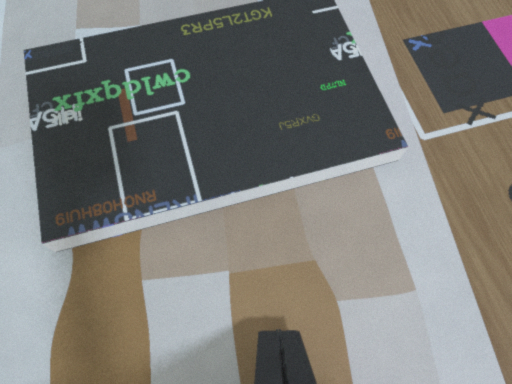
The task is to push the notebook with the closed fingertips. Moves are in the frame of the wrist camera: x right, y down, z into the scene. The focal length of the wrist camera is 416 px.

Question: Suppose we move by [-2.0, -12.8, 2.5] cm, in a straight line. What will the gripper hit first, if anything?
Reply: Nothing

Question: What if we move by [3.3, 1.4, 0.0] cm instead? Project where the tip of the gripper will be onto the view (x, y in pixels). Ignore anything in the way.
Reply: [371, 377]

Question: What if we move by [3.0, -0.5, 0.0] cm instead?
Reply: [363, 321]

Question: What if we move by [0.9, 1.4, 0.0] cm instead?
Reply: [304, 376]

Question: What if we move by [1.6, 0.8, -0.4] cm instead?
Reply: [325, 364]

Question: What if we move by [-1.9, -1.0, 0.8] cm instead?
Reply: [225, 301]

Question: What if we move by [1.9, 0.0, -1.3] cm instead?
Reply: [340, 351]
